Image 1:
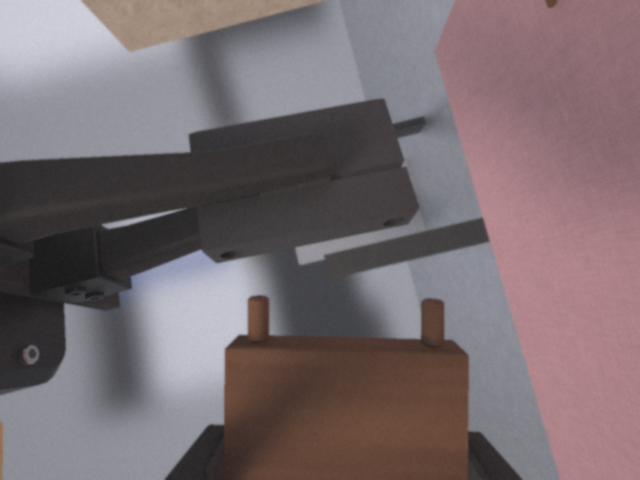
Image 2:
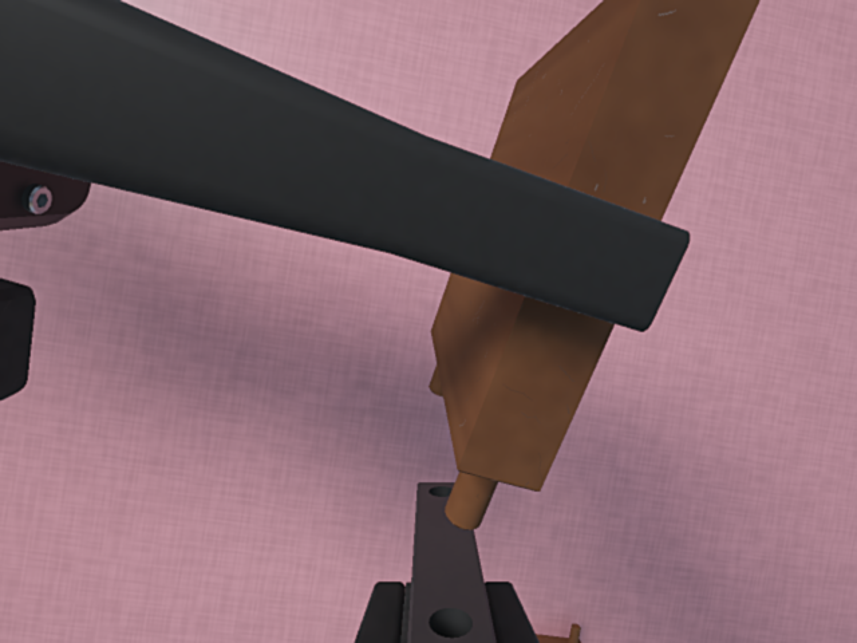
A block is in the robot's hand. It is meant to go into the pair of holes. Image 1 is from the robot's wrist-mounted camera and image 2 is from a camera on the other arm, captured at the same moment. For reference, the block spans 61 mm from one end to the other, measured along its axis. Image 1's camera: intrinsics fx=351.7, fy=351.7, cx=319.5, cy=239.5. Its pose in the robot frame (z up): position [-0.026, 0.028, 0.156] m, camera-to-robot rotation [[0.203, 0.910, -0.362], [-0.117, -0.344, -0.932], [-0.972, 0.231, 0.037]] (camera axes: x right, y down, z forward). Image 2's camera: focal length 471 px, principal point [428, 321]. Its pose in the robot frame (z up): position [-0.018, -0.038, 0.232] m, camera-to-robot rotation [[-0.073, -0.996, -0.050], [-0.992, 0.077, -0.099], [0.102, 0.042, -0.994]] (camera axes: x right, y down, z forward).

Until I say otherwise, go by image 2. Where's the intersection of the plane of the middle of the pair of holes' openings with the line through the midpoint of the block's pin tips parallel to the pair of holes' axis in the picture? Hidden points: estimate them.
[447, 528]

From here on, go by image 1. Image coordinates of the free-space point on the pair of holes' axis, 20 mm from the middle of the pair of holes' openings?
[332, 326]

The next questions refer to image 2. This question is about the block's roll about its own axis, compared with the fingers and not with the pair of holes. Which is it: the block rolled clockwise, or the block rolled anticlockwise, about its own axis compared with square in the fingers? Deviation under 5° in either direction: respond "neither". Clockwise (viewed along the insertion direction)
neither

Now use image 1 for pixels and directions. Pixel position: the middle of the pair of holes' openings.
[313, 238]

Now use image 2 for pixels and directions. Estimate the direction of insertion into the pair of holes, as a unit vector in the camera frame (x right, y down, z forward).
[0.00, 1.00, 0.05]

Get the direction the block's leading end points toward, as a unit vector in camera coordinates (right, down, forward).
[-0.31, 0.92, 0.25]

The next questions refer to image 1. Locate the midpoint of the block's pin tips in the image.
[344, 298]

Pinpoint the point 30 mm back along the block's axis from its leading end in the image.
[343, 435]

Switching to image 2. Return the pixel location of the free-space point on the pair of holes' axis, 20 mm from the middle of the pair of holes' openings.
[445, 414]

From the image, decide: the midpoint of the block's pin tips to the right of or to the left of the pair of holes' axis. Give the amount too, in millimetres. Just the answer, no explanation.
Right, 0.4 mm

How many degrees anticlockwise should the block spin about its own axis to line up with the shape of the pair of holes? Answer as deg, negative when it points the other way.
-5

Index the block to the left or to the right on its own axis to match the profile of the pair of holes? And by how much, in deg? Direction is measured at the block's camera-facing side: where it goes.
Left, 5°

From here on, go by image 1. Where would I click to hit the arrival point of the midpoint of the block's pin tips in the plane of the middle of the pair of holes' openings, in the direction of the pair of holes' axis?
[329, 235]

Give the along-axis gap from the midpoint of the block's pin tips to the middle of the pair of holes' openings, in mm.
14.6 mm

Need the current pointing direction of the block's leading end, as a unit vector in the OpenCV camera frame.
[0.01, -1.00, -0.01]

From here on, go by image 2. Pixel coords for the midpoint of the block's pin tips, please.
[447, 441]

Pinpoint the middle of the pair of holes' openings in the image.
[445, 540]

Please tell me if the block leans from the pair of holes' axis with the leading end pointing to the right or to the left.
Left

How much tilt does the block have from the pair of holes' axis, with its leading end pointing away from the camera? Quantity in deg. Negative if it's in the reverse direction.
12

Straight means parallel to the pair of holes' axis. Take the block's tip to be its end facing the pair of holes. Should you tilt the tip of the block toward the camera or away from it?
toward

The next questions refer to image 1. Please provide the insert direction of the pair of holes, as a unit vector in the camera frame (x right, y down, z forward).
[-0.21, -0.93, 0.29]

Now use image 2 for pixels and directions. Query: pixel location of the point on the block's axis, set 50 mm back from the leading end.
[564, 130]

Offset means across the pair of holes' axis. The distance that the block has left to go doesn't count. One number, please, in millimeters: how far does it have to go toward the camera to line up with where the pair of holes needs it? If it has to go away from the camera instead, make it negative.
+3.8 mm

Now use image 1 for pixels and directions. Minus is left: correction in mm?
-3.7 mm

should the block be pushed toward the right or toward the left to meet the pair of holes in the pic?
toward the left
